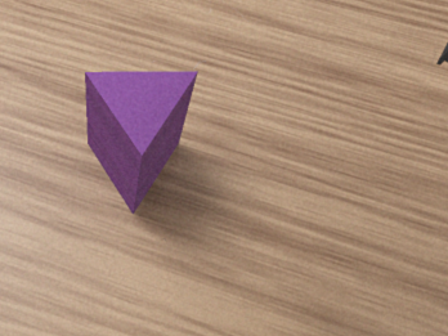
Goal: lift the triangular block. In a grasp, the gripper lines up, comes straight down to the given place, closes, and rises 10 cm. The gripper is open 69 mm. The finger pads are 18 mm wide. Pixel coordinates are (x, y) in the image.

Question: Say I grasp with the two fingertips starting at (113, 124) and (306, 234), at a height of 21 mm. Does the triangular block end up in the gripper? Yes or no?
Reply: No
